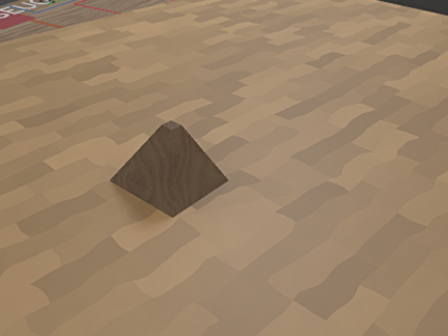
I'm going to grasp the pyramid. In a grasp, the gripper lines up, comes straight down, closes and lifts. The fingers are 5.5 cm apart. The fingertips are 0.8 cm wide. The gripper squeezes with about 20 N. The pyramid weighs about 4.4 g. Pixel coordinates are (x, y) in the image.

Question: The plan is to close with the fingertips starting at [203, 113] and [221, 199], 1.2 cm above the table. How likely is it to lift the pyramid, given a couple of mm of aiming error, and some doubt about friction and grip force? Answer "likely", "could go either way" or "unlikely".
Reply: unlikely
